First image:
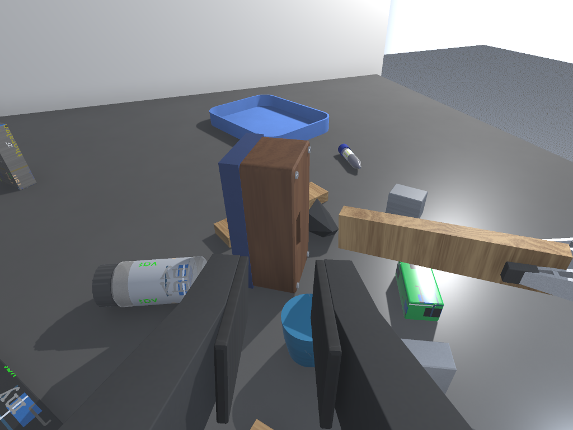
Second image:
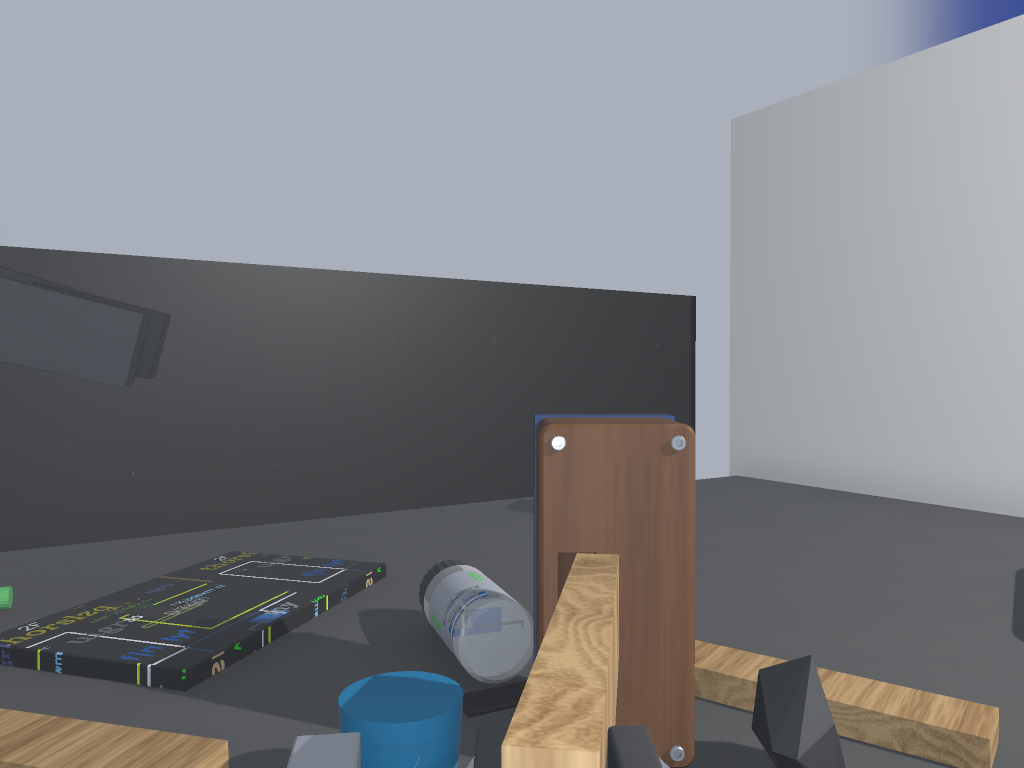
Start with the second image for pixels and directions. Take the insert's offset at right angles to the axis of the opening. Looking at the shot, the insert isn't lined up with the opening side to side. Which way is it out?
Right
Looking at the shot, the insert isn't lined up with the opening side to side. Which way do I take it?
Left
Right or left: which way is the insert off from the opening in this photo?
It's off to the right.
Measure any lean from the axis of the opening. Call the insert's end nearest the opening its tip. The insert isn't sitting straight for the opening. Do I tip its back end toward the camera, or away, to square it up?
Away
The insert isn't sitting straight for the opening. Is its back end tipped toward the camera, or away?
Toward
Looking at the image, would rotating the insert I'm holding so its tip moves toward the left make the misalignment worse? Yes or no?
No
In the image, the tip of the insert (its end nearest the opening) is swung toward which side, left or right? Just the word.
right
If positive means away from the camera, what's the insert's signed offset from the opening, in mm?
-5 mm
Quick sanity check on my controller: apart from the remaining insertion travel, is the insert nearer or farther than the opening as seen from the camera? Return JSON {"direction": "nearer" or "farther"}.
{"direction": "nearer"}
